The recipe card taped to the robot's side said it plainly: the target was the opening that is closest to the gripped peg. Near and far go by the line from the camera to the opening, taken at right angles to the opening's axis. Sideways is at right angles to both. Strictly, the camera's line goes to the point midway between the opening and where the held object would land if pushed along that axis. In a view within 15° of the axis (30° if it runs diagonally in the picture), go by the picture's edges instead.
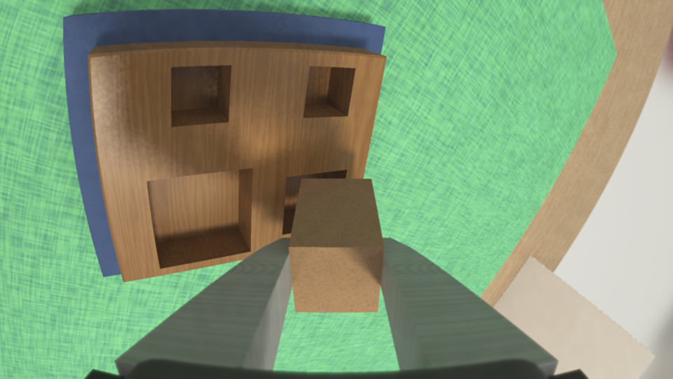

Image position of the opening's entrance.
(314,202)
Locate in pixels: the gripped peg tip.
(336,208)
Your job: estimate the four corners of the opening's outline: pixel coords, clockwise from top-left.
(286,177), (347,169), (337,223), (282,235)
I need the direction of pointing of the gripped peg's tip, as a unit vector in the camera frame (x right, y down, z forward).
[0.00, -0.47, 0.88]
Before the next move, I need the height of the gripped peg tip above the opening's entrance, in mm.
16.3
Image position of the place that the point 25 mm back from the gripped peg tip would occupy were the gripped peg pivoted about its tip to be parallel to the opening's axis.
(358,231)
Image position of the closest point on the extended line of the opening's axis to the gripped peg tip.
(326,216)
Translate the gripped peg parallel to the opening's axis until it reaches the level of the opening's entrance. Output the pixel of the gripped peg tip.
(323,195)
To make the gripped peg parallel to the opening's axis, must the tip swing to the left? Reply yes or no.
yes
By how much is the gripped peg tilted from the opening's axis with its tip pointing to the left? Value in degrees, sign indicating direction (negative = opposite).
-21
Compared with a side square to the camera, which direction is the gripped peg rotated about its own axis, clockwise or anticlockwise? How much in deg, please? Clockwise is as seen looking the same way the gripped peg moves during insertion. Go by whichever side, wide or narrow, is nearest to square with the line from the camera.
0 degrees
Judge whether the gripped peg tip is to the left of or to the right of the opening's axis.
right
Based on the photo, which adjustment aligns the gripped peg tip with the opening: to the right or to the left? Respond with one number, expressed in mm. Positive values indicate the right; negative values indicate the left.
-7.3
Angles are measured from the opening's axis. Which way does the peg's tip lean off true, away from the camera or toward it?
Away
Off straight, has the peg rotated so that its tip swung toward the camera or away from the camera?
Away from the camera
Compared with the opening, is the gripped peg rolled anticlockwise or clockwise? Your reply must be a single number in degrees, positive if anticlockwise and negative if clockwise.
8
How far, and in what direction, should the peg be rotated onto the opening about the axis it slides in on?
8 degrees clockwise
